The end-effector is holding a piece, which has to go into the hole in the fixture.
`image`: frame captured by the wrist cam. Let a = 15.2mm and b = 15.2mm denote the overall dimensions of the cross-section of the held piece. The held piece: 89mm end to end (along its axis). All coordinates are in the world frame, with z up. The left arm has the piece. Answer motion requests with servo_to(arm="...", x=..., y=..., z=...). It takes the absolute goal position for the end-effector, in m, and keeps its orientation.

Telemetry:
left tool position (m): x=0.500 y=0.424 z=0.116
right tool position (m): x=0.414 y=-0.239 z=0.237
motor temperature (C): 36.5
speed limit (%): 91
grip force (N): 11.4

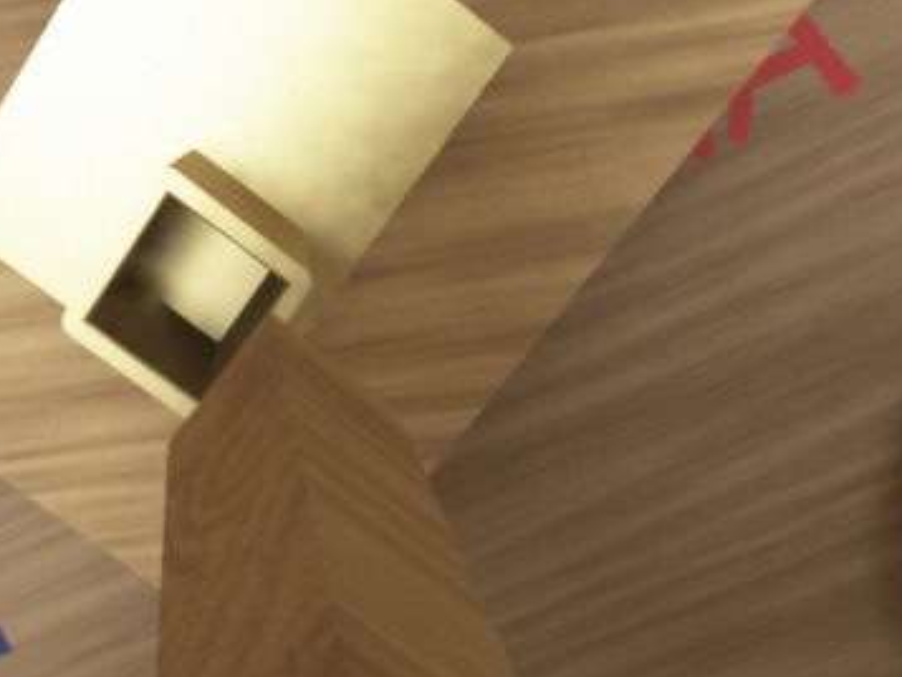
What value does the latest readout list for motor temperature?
36.5 C

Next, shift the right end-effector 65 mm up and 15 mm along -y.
servo_to(arm="right", x=0.414, y=-0.254, z=0.302)
